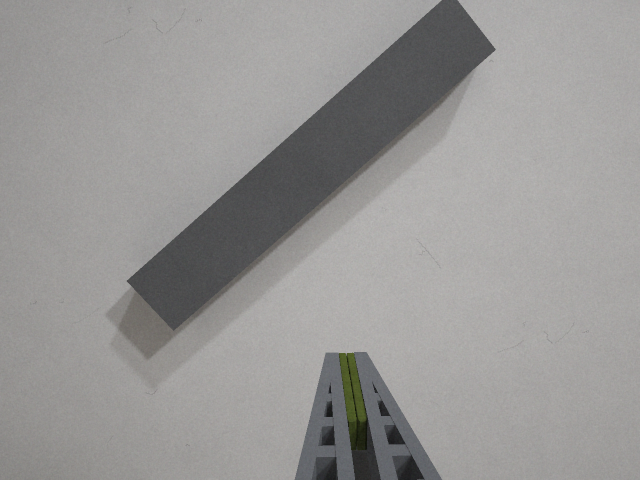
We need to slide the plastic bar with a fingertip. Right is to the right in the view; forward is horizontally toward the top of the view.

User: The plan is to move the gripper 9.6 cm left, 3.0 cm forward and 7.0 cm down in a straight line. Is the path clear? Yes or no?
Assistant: Yes
